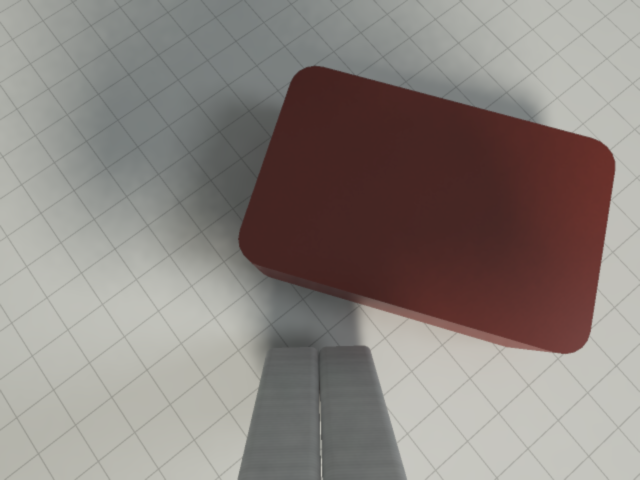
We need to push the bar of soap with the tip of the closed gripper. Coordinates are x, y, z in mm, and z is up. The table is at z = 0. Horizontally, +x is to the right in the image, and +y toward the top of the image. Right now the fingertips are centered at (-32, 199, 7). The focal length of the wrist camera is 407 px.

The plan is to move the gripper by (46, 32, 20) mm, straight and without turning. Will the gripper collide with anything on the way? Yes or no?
Yes
